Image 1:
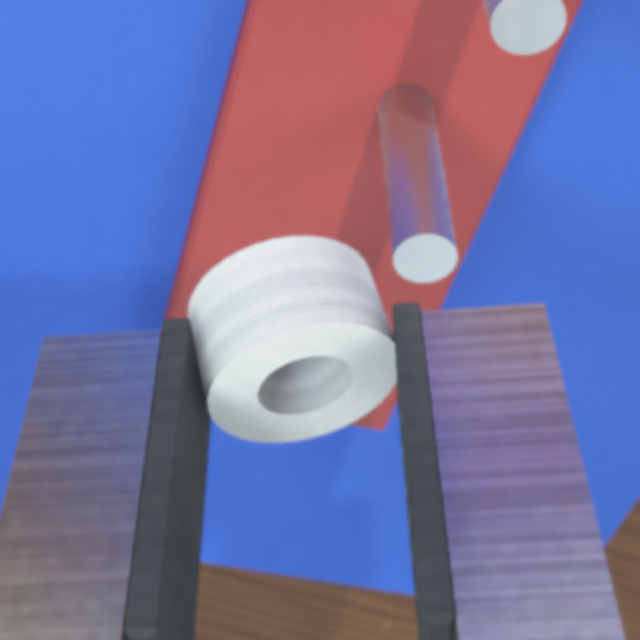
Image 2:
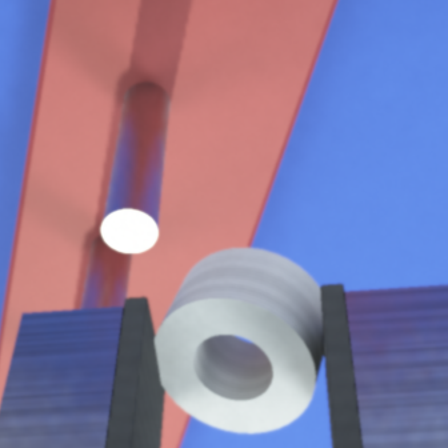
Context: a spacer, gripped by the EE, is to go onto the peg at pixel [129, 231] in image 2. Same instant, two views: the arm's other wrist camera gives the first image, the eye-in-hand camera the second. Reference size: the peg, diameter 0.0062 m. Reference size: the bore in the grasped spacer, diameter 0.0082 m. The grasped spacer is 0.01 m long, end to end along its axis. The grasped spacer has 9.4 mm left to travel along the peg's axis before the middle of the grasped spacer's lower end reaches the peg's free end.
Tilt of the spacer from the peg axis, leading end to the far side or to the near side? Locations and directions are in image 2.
Far side
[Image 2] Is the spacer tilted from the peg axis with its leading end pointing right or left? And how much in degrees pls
Right, 14°
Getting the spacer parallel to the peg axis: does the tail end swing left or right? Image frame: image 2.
Right
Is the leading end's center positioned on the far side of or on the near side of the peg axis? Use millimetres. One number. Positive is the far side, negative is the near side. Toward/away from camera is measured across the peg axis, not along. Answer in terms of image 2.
2
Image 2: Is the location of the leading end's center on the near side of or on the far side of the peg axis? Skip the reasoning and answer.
Far side
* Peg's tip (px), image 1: [425, 258]
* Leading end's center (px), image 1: [279, 297]
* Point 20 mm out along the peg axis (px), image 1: [445, 415]
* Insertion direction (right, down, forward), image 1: [0.01, -0.63, 0.78]
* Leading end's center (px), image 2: [254, 312]
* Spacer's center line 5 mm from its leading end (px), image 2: [243, 340]
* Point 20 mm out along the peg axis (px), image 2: [111, 364]
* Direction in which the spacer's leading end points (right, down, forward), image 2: [0.24, -0.49, 0.84]
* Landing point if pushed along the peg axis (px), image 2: [253, 254]
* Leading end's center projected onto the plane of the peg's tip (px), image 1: [280, 231]
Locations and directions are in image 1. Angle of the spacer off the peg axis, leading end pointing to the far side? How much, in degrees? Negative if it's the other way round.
-10
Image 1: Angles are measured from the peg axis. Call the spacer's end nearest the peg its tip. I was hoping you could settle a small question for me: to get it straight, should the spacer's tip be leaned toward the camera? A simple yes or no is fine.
No
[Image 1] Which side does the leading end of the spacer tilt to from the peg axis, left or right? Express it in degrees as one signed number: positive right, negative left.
-13
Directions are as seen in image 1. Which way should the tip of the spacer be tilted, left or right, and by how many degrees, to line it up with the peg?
Right, 13 degrees
